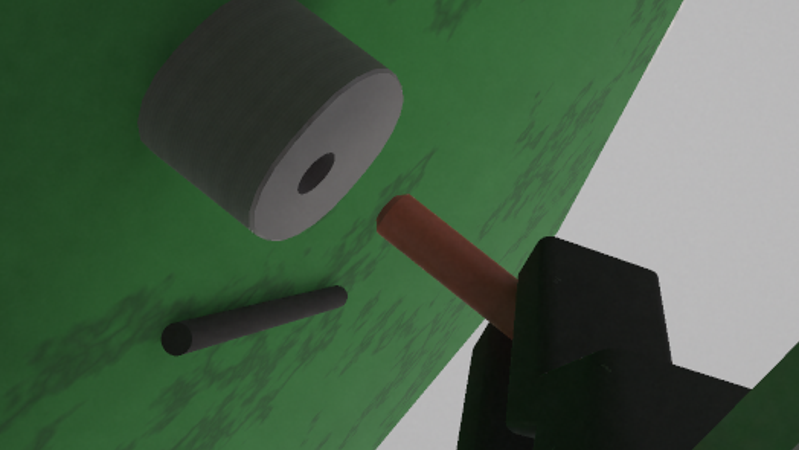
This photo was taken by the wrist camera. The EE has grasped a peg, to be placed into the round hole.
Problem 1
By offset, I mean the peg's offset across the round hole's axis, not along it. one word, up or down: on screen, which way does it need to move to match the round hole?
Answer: down
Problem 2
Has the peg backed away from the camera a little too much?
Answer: No
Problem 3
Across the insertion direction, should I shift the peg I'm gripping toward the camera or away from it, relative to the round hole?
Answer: I should shift it away from the camera.
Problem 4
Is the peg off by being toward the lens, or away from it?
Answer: Toward the lens, 3.2 mm.
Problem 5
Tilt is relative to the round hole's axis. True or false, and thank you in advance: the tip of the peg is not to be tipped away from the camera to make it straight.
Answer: False
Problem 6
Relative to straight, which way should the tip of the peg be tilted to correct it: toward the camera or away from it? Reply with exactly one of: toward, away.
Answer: away
